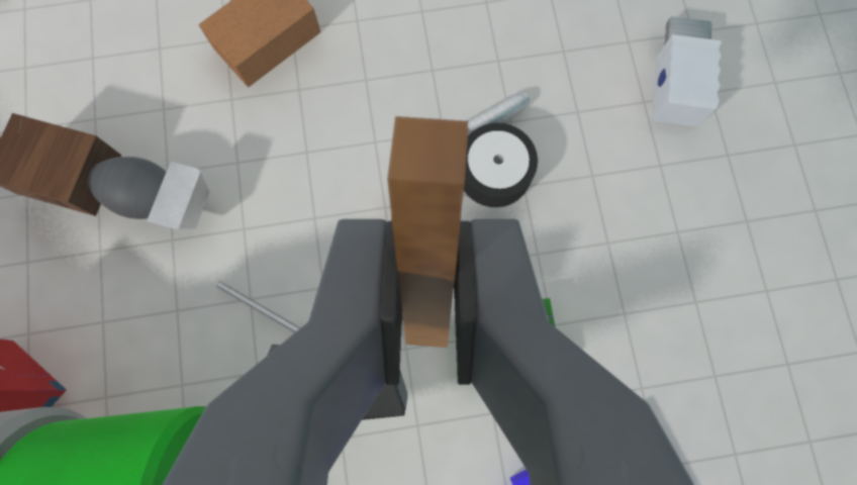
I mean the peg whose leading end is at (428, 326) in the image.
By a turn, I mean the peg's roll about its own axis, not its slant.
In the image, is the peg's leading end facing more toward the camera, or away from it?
Away

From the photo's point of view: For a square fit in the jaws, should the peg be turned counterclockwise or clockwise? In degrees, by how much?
Counterclockwise, 5°

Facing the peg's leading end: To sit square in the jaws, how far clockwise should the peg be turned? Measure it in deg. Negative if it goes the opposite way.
5
